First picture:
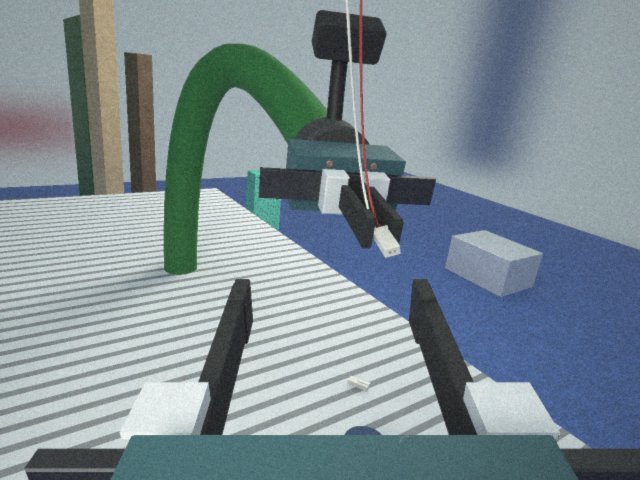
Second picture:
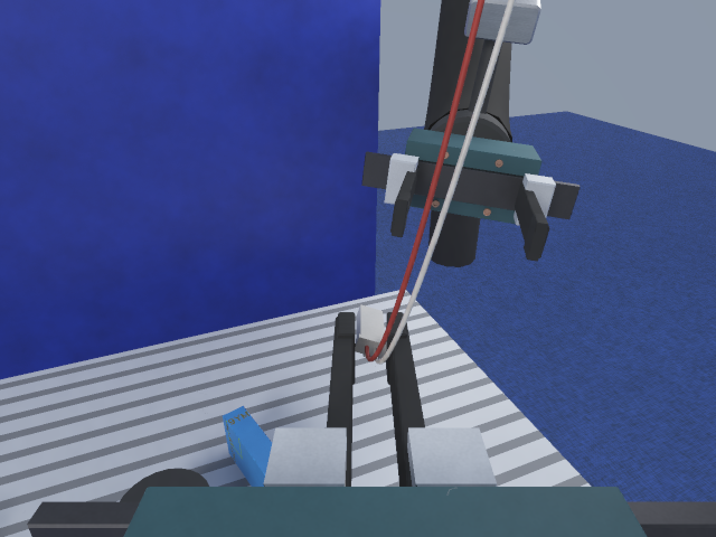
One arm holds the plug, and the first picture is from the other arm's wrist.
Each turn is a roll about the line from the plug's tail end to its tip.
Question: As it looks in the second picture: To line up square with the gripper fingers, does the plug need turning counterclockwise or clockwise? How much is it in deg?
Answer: Counterclockwise, 18 degrees

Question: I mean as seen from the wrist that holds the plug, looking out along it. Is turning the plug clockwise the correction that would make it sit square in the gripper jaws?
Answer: No

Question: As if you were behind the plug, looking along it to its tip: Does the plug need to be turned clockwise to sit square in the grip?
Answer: No
